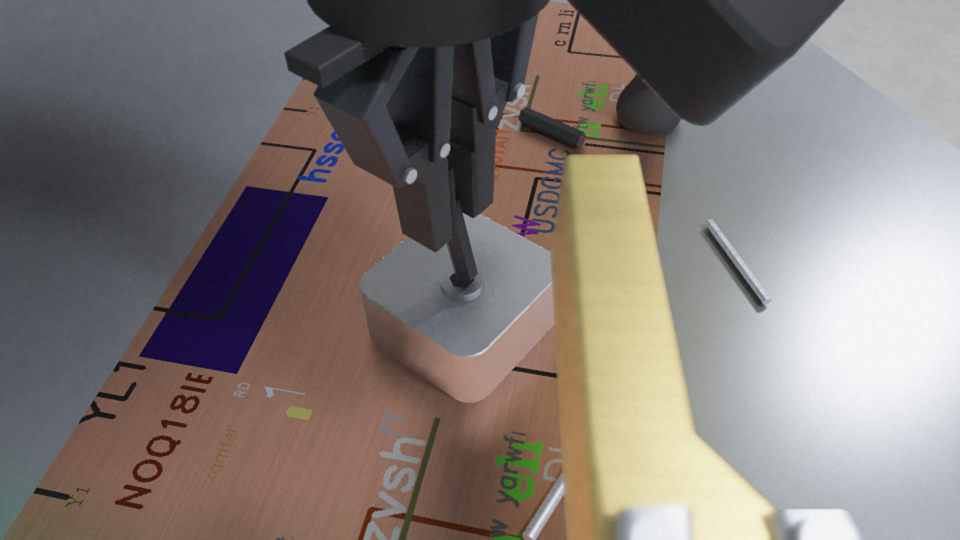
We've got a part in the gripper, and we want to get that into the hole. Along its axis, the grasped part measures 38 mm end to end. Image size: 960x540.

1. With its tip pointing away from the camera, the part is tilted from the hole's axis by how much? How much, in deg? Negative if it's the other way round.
-3

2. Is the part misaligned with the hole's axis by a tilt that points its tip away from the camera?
No

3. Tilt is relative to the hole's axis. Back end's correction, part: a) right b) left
a

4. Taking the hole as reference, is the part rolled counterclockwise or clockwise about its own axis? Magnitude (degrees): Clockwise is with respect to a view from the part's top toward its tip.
0°
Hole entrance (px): (461, 278)
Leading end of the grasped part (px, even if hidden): (466, 274)
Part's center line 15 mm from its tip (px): (459, 246)
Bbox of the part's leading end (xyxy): [457, 268, 476, 281]
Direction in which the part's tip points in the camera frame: [0.17, 0.70, 0.70]
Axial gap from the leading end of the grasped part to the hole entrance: 1.7 mm
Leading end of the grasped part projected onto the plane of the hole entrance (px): (466, 277)
